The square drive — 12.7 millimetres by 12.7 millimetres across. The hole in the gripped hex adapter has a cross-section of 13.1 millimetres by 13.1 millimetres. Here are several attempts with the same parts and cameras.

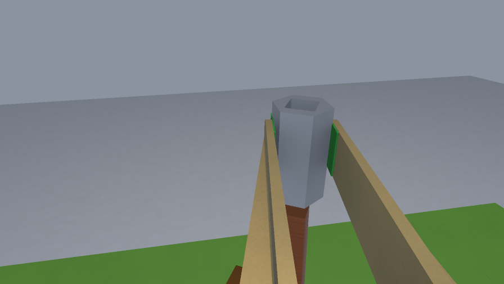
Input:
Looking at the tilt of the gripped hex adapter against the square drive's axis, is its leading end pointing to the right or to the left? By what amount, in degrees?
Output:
2 degrees left
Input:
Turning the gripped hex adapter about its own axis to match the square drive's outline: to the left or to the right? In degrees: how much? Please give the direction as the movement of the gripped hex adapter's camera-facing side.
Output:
0 degrees
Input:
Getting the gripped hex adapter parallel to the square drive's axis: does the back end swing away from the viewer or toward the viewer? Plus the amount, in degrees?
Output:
3 degrees away
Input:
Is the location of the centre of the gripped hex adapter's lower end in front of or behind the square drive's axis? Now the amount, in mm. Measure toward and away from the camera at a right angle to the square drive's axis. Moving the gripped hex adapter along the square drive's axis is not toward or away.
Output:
0.1 mm behind
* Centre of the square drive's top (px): x=295, y=209
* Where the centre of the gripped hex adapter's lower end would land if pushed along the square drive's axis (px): x=294, y=208

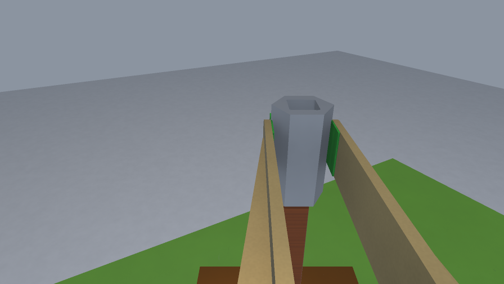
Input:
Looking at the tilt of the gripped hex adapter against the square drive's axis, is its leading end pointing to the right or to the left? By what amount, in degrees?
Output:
0 degrees
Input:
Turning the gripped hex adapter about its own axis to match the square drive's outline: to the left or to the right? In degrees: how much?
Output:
0 degrees
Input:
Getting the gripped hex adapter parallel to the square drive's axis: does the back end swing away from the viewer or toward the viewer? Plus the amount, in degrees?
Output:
0 degrees
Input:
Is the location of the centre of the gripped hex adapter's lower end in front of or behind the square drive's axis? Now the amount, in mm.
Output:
0.1 mm behind
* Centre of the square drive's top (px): x=294, y=200
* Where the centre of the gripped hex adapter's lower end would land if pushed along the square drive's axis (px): x=294, y=200

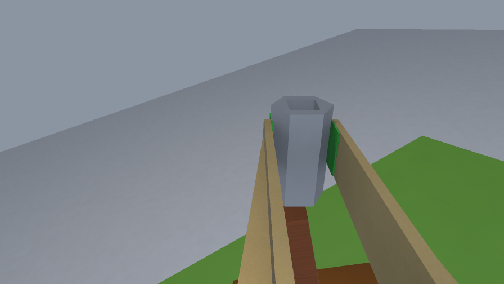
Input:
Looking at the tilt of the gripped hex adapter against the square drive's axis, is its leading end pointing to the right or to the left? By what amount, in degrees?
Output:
12 degrees left
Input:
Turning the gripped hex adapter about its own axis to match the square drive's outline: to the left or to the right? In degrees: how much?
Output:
1 degree left
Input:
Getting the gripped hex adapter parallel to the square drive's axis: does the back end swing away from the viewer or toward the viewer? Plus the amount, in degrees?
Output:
0 degrees
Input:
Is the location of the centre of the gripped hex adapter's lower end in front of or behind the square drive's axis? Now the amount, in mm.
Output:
3.1 mm behind
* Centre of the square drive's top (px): x=294, y=212
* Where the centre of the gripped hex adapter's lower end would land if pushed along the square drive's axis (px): x=298, y=207

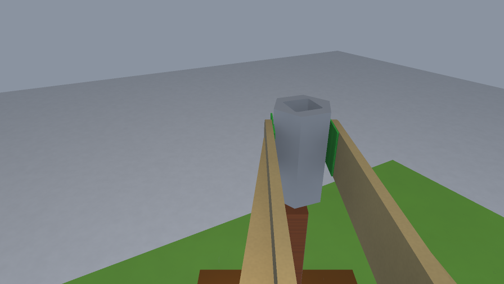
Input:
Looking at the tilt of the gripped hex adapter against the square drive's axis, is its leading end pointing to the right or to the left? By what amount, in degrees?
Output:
0 degrees
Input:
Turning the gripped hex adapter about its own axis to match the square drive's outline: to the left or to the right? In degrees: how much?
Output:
20 degrees left
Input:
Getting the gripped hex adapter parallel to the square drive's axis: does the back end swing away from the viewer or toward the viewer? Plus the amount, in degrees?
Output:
1 degree away
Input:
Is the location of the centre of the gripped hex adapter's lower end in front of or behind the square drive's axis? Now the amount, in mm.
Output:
1.5 mm behind
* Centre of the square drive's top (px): x=294, y=206
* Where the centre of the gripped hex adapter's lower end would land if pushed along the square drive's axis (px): x=294, y=204

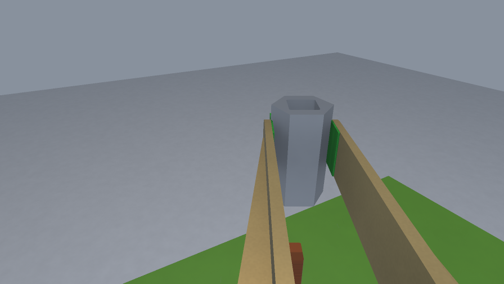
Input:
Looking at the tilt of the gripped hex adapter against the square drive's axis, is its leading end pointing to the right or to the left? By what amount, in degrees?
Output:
0 degrees
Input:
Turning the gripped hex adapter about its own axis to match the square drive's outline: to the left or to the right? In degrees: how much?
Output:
0 degrees
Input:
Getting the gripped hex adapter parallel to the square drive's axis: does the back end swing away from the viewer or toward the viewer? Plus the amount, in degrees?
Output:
0 degrees
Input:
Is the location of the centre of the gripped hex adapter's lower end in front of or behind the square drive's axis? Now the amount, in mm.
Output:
0.0 mm
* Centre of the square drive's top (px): x=291, y=251
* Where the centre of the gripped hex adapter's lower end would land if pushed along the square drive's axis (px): x=291, y=251

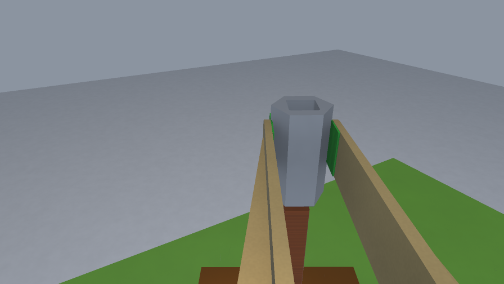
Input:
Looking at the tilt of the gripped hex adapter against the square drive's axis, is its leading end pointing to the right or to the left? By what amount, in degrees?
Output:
0 degrees
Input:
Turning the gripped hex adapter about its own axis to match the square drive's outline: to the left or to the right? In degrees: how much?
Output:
0 degrees
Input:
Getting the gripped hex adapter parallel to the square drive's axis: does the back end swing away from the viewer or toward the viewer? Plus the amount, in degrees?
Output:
0 degrees
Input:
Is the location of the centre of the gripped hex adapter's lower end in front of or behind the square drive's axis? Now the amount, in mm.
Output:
0.1 mm behind
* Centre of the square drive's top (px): x=295, y=202
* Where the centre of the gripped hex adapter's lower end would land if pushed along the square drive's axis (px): x=295, y=202

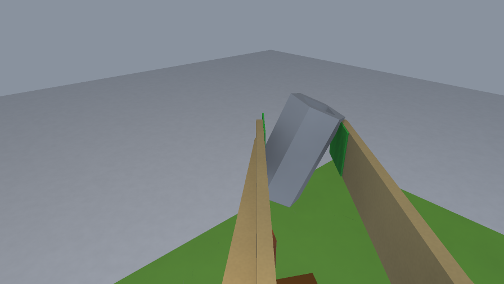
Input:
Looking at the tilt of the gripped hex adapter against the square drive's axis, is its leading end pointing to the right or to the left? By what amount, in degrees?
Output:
23 degrees left
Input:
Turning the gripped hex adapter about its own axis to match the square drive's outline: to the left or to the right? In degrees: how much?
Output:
12 degrees right
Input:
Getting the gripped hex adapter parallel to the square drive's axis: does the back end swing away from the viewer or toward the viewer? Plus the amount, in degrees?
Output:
6 degrees toward
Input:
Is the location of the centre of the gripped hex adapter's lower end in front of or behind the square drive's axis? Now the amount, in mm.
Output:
1.8 mm in front
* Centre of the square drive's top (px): x=262, y=235
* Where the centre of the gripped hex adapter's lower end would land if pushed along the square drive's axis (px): x=272, y=238

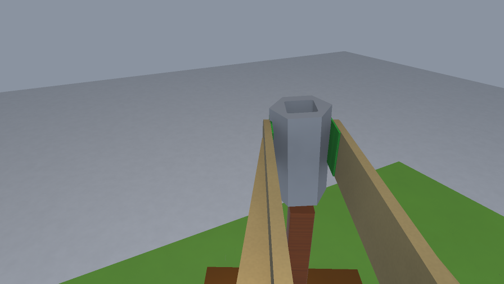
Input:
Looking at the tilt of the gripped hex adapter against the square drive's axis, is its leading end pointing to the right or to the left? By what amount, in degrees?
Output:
3 degrees right
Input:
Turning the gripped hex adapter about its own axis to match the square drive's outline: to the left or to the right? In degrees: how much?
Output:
1 degree left
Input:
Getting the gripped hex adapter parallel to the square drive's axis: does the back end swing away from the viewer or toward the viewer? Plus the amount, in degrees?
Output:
4 degrees away
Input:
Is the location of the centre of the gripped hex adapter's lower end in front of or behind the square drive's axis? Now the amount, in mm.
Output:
1.5 mm in front
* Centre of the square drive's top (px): x=301, y=205
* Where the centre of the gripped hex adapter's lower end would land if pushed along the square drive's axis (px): x=297, y=206
